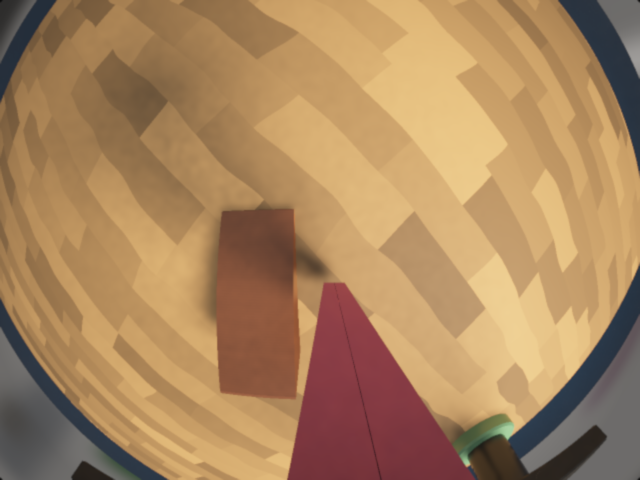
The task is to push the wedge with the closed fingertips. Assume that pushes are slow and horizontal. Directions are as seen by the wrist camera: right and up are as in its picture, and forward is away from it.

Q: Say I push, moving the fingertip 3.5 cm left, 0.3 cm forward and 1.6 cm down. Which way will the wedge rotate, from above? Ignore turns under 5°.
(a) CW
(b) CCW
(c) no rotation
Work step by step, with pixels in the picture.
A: The push goes from (333, 288) to (274, 312).
In the picture, it goes mostly left.
The center of mass is at (259, 319). Projected to the push's height, it's at (261, 315).
The push's line passes through the center of mass.
Pushing left, through the center of mass, slides it with almost no turn.
Answer: c

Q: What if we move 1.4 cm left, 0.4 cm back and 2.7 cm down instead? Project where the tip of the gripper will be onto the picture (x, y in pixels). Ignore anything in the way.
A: (308, 335)
